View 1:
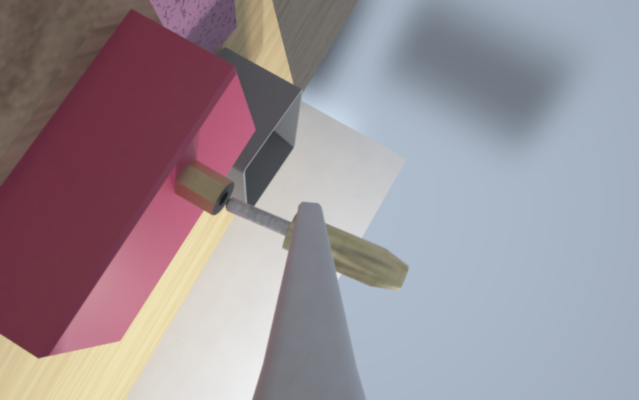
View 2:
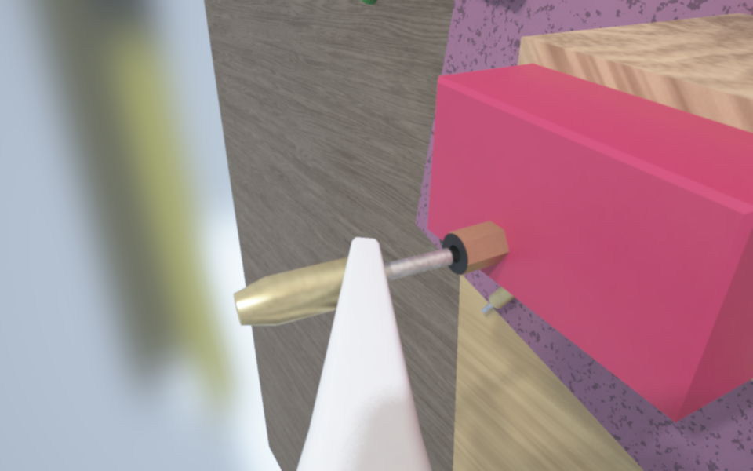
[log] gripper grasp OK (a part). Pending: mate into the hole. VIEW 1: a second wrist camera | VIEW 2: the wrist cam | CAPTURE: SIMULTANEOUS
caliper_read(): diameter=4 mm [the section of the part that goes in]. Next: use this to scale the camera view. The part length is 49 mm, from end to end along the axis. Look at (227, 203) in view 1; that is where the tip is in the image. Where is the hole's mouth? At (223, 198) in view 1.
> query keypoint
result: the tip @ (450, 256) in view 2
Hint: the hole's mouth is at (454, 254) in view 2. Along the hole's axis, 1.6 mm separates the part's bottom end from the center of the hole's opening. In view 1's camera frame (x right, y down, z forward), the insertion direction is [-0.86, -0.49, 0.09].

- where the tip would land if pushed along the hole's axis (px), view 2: (456, 254)
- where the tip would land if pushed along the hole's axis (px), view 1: (222, 200)
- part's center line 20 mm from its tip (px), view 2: (370, 276)
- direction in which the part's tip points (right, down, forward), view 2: [0.92, -0.21, 0.32]
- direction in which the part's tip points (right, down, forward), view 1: [-0.92, -0.38, 0.11]

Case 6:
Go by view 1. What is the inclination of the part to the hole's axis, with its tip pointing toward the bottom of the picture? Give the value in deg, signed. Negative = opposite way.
7
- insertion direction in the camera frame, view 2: [0.87, -0.23, 0.43]
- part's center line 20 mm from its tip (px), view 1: (297, 233)
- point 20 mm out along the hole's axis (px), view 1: (289, 237)

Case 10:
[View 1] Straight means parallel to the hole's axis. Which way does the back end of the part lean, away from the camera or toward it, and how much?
Toward the camera, 2 degrees.

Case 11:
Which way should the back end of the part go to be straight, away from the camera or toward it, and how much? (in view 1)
Away from the camera, 2 degrees.

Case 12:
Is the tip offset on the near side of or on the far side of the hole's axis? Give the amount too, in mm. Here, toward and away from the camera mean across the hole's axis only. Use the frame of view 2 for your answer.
0.5 mm to the near side
